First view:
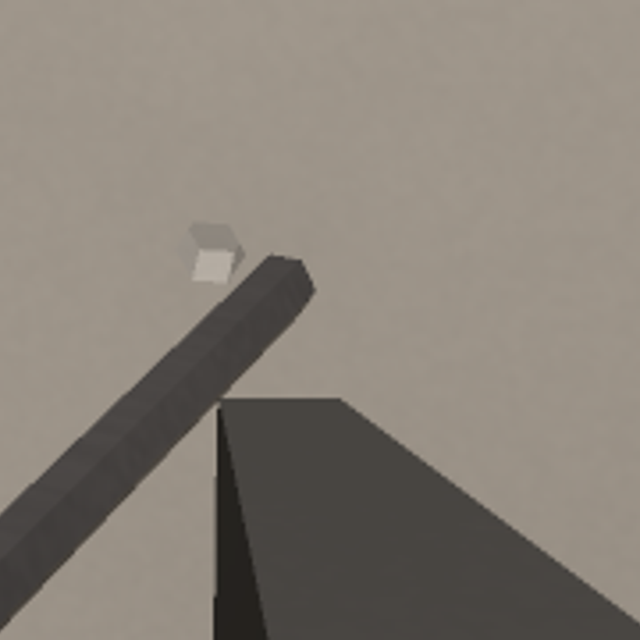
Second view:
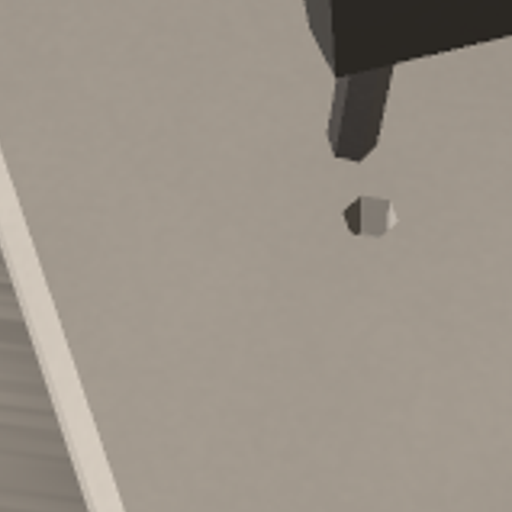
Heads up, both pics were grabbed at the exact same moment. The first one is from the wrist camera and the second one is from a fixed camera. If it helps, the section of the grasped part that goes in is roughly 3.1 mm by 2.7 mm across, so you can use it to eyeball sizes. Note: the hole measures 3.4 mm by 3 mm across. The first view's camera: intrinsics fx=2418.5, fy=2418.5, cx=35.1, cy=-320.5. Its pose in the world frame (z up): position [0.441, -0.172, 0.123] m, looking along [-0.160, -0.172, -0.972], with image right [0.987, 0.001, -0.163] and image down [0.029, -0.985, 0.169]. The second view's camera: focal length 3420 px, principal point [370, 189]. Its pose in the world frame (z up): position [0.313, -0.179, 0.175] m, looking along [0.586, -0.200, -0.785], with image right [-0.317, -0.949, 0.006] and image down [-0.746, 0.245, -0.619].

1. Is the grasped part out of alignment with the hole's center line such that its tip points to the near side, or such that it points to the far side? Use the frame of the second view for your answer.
far side
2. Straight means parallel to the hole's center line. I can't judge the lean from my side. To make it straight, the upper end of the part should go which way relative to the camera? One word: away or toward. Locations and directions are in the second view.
away
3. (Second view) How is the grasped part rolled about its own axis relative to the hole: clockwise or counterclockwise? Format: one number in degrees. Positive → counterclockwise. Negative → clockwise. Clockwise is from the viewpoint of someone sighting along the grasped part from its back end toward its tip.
0
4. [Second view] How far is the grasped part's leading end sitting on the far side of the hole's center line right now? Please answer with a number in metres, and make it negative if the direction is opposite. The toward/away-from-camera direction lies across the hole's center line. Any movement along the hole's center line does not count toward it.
0.0036
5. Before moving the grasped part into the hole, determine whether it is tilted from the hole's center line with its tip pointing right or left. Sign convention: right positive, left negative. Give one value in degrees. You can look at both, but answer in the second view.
-4
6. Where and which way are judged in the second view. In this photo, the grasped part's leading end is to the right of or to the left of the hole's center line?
left
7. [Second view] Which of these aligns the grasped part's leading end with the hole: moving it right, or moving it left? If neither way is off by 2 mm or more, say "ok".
ok
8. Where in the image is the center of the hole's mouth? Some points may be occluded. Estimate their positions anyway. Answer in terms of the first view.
[210, 252]
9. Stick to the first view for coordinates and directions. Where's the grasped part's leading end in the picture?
[286, 283]
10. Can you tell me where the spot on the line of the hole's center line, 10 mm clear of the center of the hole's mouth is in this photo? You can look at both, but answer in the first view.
[189, 343]
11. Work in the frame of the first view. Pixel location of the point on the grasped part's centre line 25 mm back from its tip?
[52, 519]
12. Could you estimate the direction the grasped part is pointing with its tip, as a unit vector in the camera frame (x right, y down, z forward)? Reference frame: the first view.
[0.44, -0.13, 0.89]
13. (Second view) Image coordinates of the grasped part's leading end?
[351, 140]
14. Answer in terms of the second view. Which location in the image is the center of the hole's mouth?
[370, 216]
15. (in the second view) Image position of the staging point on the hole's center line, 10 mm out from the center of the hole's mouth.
[371, 110]
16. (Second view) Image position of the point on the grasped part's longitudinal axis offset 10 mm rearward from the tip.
[364, 73]
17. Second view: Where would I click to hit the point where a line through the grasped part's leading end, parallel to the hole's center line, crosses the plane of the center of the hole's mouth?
[351, 169]
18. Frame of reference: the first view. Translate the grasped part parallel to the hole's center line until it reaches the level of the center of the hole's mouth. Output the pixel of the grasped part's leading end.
[289, 259]
